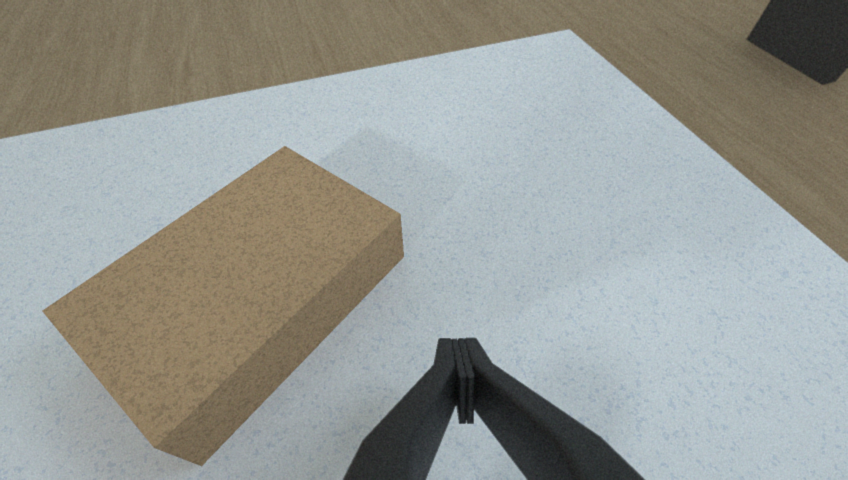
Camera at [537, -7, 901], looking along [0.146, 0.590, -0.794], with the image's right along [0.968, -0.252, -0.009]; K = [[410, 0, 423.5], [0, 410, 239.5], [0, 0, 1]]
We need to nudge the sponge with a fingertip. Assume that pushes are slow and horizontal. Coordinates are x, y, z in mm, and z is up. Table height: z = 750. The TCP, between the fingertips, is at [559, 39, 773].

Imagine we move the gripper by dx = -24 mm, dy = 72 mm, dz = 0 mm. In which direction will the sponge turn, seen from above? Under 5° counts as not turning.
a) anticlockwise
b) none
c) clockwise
a

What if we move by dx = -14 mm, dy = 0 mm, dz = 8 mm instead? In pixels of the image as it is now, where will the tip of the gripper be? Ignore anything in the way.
[414, 358]

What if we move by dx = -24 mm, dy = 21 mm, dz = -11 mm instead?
[374, 332]

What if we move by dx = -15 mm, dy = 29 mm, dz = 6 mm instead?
[390, 283]
